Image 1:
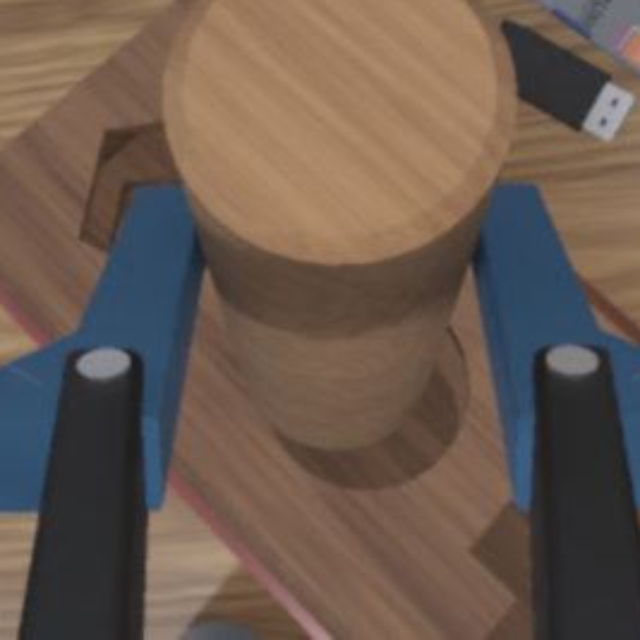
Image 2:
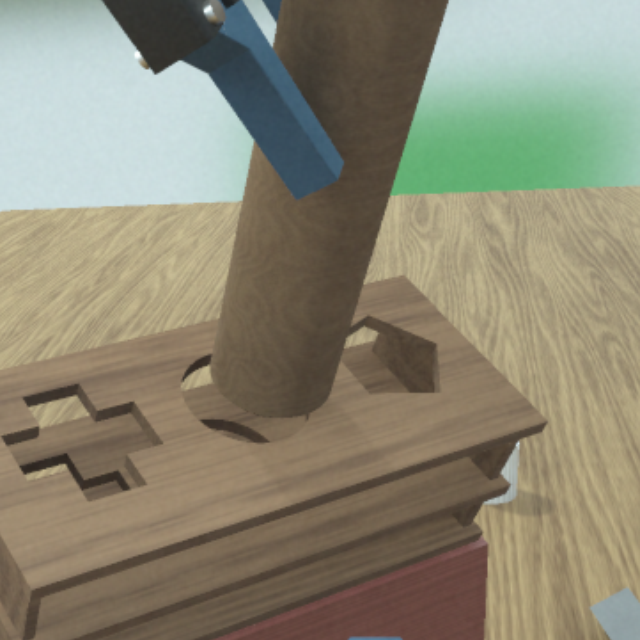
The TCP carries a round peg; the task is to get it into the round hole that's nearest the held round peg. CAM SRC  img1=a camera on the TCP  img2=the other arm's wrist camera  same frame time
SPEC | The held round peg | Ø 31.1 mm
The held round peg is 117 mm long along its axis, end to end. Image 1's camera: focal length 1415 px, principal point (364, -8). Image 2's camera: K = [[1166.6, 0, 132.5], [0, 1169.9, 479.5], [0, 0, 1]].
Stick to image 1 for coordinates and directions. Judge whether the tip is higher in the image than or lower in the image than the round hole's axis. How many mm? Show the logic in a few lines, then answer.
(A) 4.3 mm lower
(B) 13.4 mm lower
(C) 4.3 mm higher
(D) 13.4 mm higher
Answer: Tip at (336, 351), round hole at (366, 382)
Gap along the axis ≈ 2.9 mm
Pushed straight in, it lands at (336, 355)
Its miss has a component of 26.8 px up in the image
Scale that way ≈ 6.19 px/mm
Offset = 26.8 / 6.19 = 4.3 mm
Answer: C
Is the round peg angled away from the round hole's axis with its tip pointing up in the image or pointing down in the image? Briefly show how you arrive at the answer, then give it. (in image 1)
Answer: Tip at (336, 351)
50 mm back along its center line: (337, 274)
If it were straight, that would be at (336, 252)
The difference has a component of 21.8 px down in the image
At about 7.46 px/mm, that's 21.8 / 7.46 = 2.9 mm
Its rear end leans asin(2.9 / 50) = 3° that way, so its tip points up in the image
Answer: up
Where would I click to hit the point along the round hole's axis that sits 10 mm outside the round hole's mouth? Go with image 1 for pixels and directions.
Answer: (367, 367)
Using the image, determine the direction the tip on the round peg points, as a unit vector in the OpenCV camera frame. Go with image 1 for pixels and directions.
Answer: [-0.02, 0.43, 0.90]
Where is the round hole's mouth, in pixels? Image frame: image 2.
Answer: (246, 395)
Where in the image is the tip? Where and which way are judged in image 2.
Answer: (269, 381)
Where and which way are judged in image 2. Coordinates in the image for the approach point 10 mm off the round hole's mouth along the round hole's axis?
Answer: (255, 366)
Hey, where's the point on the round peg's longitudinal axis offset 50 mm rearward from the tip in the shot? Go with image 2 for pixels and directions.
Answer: (311, 213)
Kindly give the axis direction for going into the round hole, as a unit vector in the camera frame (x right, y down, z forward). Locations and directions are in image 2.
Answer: [-0.16, 0.67, 0.72]
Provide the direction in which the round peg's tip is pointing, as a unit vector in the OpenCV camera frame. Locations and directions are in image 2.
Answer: [-0.10, 0.69, 0.72]
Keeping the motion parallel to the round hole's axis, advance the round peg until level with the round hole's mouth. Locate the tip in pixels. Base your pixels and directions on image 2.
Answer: (266, 389)
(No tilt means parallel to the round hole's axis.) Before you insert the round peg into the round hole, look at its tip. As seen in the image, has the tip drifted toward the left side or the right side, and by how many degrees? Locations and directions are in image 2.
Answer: The right side, 3 degrees
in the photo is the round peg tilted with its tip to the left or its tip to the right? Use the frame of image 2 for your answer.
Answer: right
